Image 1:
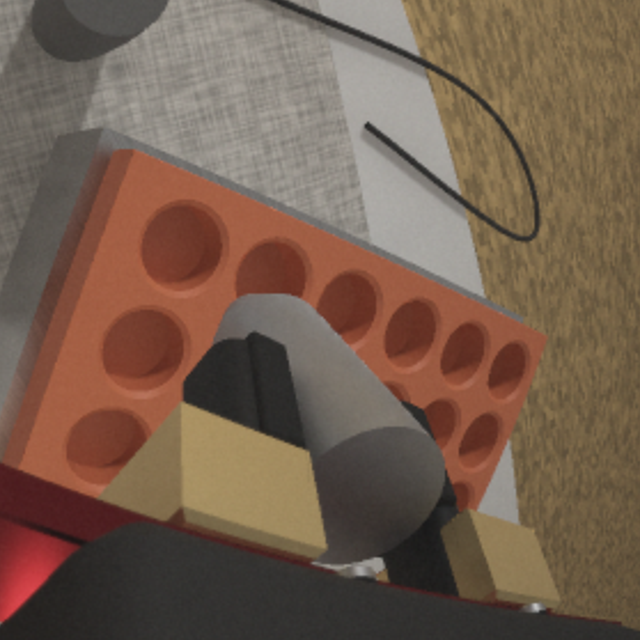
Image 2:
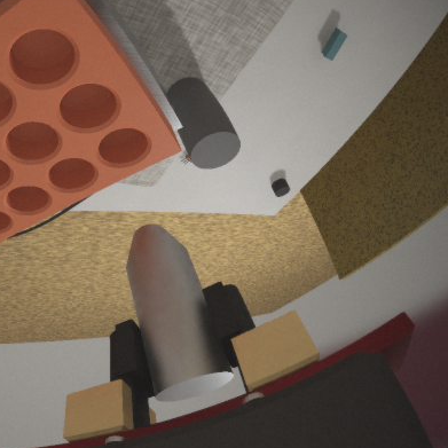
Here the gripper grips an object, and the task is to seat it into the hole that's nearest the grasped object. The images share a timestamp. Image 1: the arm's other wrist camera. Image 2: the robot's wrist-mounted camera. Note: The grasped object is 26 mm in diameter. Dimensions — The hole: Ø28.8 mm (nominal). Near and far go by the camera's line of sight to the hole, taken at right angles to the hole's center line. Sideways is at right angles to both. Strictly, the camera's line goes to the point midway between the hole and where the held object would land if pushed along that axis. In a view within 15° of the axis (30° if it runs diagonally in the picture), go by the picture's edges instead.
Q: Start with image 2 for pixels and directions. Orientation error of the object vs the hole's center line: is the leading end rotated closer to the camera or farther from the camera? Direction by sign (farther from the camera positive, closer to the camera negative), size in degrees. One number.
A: 14
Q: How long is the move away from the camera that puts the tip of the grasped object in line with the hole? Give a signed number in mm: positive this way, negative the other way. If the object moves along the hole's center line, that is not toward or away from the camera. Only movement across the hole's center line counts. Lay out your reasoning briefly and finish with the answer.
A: Image 2: leading end at [148, 235], hole at [124, 149]
Image 1: leading end at [251, 321], hole at [184, 249]
Let g be the gap along the axis, d the offset away from image 2's camera, and s the offset to the right in image 2
s ≈ 1.2 mm
In image 2 it looks 38.5 mm out along the axis: 0.72 g + 0.69 d = 38.5
In image 1 it looks 10.5 mm across the axis (down is positive): -0.95 d - 0.31 s = 10.5
Solving: g = 64.4 mm, d = -11.4 mm
Answer: 11.4
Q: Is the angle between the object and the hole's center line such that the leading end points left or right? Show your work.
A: Leading end at [148, 235]
50 mm back along its center line: [181, 339]
If it were straight, that would be at [174, 350]
The difference has a component of 8.1 px right
At about 2.77 px/mm, that's 8.1 / 2.77 = 2.9 mm
Its back end leans asin(2.9 / 50) = 3° that way, so its leading end points left
Answer: left
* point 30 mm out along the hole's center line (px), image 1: [223, 263]
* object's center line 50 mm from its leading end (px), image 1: [326, 436]
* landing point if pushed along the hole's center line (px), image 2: [122, 134]
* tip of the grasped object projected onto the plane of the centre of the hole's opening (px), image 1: [160, 274]
